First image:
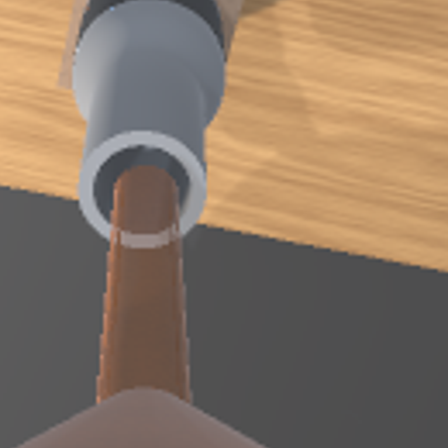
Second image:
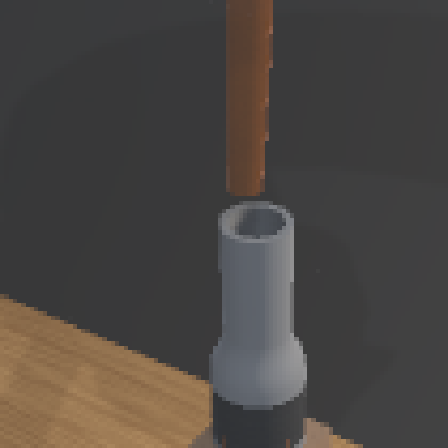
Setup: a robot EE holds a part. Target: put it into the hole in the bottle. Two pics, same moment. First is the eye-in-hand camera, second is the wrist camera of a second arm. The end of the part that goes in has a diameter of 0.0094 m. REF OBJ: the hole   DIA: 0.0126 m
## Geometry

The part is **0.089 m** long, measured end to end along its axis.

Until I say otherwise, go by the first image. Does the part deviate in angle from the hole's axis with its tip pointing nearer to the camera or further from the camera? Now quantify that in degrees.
nearer, 9 degrees
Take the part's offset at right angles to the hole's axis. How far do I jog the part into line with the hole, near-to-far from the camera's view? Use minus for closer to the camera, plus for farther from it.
+4.8 mm
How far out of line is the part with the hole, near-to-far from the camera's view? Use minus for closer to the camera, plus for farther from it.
-4.8 mm
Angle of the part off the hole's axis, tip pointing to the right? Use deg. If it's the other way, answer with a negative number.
-1
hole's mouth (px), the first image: (142, 191)
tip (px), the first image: (145, 191)
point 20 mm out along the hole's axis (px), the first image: (138, 263)
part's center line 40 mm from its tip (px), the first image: (143, 421)
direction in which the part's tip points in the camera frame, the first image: [0.01, -0.60, 0.80]
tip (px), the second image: (244, 189)
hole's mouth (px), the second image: (256, 222)
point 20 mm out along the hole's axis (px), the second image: (255, 138)
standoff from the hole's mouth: 10.5 mm
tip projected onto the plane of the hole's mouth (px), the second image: (245, 232)
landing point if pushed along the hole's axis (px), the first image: (147, 156)
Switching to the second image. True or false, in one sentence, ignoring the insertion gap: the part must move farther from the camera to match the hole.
True, it must move farther from the camera.
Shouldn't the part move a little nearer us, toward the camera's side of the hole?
No
